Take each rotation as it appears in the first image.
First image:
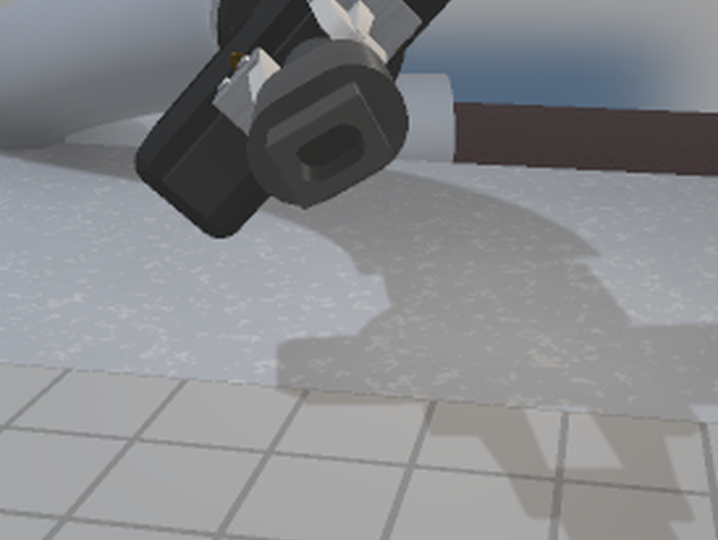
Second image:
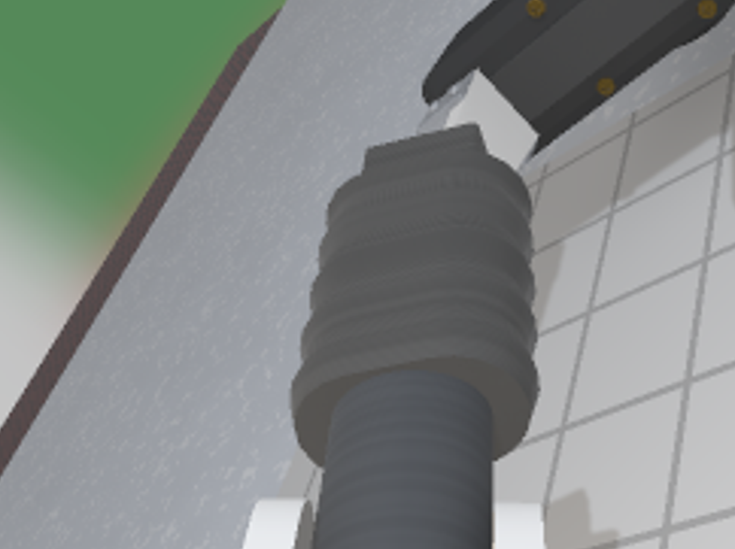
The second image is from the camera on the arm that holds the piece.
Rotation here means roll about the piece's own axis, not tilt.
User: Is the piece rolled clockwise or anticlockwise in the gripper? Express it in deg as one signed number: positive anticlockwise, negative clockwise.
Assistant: -17
